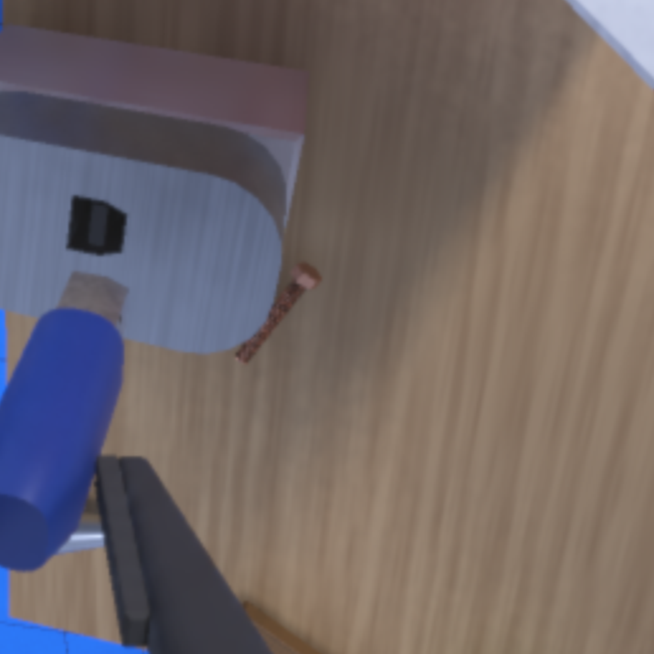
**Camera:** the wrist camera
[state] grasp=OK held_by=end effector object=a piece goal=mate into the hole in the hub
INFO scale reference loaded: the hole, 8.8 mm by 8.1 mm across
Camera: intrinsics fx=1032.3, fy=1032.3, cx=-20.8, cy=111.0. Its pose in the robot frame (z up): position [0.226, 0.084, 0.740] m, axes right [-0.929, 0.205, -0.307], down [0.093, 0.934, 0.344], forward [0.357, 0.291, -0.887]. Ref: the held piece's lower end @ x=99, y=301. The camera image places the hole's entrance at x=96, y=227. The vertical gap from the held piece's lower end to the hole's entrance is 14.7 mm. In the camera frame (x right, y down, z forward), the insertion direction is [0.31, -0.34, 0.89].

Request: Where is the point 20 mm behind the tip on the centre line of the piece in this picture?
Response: x=62, y=397
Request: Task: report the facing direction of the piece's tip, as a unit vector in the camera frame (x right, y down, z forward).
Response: [0.31, -0.38, 0.87]
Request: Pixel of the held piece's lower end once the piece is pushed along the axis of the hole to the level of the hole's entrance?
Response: x=121, y=248
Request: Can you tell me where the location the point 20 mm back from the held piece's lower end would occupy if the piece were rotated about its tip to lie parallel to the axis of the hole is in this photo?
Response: x=63, y=392
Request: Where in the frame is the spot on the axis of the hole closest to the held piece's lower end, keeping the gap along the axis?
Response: x=73, y=278
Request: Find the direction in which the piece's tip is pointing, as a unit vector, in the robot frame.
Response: [-0.01, -0.04, -1.00]
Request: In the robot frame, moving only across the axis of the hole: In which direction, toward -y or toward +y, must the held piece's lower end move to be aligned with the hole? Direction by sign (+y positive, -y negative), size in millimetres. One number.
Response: -3.4
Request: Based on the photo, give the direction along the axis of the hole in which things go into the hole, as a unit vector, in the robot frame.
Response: [0.00, 0.00, -1.00]
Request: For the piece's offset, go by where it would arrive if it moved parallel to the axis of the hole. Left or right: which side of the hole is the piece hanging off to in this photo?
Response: right
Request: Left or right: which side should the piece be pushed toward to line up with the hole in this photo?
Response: left
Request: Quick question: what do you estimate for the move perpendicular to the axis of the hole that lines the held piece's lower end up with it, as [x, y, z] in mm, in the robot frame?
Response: [2.9, -3.4, 0.0]
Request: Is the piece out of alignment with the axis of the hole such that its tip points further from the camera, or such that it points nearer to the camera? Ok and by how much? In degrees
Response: nearer, 2°
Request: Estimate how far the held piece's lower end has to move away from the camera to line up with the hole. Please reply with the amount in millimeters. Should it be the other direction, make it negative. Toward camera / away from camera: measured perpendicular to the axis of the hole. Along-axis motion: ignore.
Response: -1.4
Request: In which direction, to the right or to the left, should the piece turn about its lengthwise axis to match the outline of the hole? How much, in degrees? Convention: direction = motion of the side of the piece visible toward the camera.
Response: right, 3°
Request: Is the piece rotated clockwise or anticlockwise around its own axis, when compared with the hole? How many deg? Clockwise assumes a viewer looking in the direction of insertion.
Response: anticlockwise, 3°
